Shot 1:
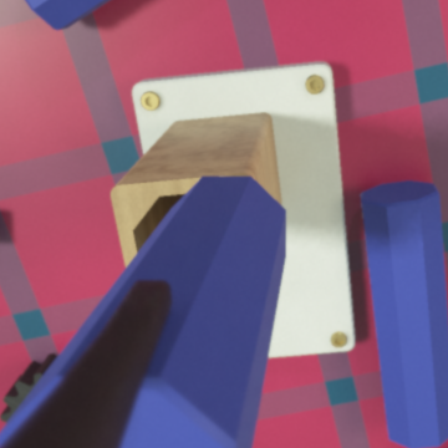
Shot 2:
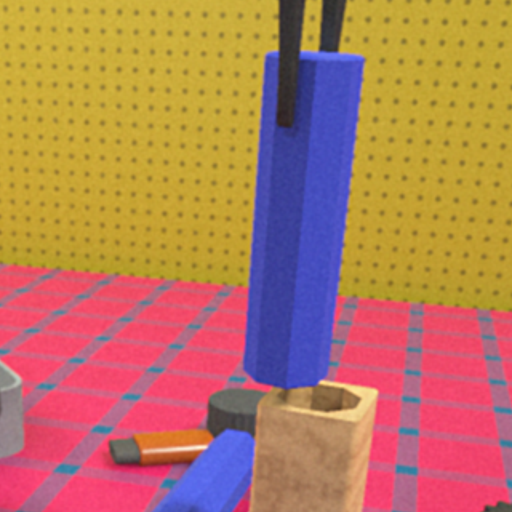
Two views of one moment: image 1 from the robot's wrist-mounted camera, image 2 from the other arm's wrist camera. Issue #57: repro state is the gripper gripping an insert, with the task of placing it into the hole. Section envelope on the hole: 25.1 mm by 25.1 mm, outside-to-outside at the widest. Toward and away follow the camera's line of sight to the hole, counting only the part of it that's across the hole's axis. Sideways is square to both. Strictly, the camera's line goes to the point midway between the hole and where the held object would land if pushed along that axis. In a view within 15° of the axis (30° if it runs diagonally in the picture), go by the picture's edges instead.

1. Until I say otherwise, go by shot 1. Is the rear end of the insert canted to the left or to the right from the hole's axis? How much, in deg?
2° left

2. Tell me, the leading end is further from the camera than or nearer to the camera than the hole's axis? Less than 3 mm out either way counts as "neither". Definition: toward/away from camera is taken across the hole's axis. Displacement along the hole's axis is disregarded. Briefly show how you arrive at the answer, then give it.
Shot 1: leading end at (229, 231), hole at (191, 247)
Shot 2: leading end at (284, 374), hole at (319, 397)
Let g be the gap along the axis, d the offset away from shot 1's camera, and s the offset to the right in shot 1
s ≈ 6.4 mm
In shot 1 it looks -6.5 mm out along the axis: 0.38 g + 0.92 d - 0.05 s = -6.5
In shot 2 it looks 5.9 mm out along the axis: 0.94 g + 0.26 d + 0.22 s = 5.9
Solving: g = 7.5 mm, d = -9.8 mm
=> Nearer

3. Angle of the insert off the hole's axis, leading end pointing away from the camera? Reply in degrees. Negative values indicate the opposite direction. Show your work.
If it were straight, the insert would be seen about 20° from end-on
It's seen about 18° from end-on
Its rear end leans 20 - 18 = 2° nearer to the camera, so its leading end points further from the camera
=> +2

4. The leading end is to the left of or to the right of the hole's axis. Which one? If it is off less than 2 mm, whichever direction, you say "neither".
Right

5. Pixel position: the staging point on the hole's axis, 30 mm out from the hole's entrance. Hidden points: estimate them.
(167, 302)

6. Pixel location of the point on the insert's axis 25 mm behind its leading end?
(212, 270)

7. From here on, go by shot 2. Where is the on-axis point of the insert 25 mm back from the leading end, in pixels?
(292, 295)

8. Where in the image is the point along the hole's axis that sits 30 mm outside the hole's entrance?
(329, 302)

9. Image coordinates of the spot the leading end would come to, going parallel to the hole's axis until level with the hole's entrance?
(282, 397)

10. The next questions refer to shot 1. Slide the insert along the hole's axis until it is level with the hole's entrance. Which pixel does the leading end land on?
(233, 220)
